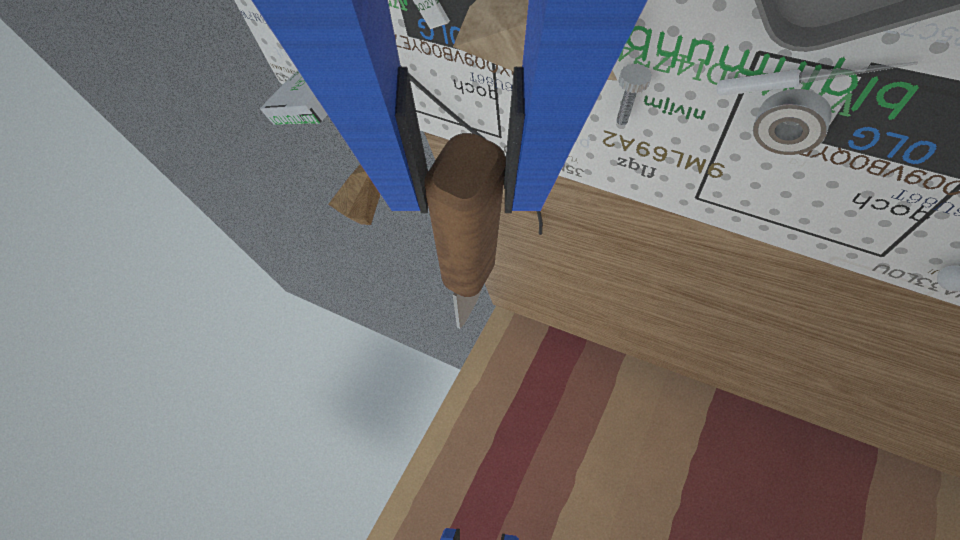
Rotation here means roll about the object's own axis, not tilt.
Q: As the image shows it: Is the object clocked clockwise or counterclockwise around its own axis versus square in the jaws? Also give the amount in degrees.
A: clockwise, 28.0°
